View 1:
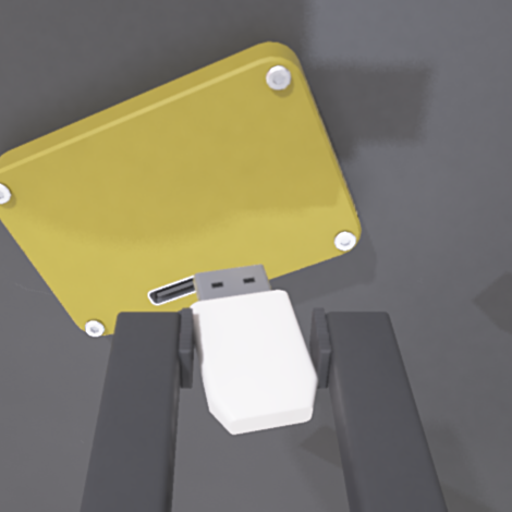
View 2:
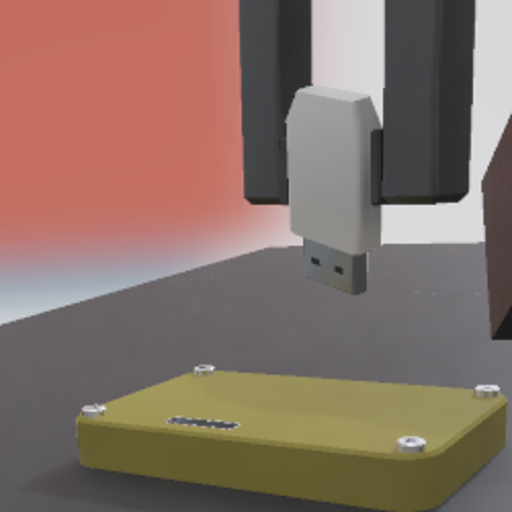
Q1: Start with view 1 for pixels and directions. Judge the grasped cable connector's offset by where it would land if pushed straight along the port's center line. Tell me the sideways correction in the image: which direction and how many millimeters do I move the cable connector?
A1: Left, 13.1 mm
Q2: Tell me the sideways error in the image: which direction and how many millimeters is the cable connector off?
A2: Right, 13.1 mm
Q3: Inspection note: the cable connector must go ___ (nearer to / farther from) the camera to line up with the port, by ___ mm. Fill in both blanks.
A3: Farther from, 28.3 mm
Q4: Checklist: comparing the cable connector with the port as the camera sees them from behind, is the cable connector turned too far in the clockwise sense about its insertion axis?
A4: Yes
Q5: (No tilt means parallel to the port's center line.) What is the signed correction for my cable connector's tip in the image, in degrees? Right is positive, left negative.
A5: 12.4°
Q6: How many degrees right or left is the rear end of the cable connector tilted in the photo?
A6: 12.4° right.
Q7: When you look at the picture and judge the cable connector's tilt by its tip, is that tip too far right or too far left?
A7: The tip is too far left.
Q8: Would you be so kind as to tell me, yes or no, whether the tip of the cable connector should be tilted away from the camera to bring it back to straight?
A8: Yes
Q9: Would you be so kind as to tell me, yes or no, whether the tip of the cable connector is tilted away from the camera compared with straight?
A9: No
